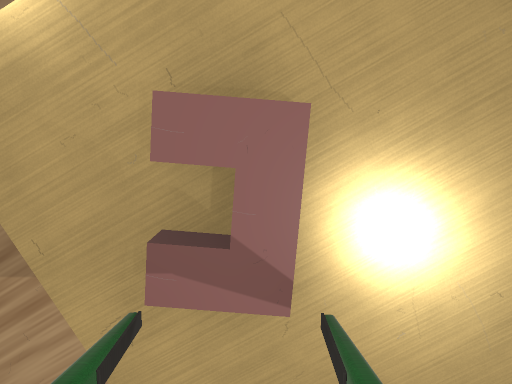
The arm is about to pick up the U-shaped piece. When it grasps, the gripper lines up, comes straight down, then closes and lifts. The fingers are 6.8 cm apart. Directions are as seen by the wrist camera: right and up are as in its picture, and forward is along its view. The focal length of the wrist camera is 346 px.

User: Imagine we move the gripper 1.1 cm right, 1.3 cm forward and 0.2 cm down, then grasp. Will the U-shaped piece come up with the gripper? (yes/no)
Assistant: no

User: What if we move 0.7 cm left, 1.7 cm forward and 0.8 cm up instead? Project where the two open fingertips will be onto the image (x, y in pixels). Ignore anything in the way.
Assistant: (137, 284) and (295, 285)

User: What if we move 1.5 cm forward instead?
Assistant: (153, 305) and (314, 307)

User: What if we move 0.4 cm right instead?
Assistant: (152, 318) and (331, 320)
